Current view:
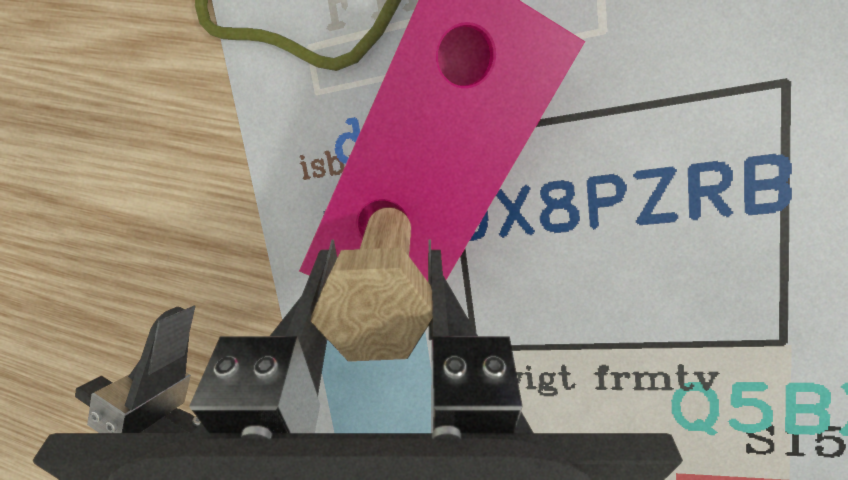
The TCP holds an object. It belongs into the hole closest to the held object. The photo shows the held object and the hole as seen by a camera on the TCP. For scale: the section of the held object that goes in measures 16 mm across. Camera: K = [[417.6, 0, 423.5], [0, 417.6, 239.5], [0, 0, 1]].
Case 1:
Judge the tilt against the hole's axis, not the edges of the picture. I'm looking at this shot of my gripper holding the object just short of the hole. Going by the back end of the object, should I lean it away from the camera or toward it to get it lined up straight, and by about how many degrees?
Toward the camera, 3°
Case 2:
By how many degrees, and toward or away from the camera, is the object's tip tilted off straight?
3 degrees, toward the camera.
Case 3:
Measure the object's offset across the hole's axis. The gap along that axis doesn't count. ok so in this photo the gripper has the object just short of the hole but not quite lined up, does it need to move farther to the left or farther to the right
farther to the left
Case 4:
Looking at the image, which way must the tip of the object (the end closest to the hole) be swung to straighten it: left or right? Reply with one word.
left
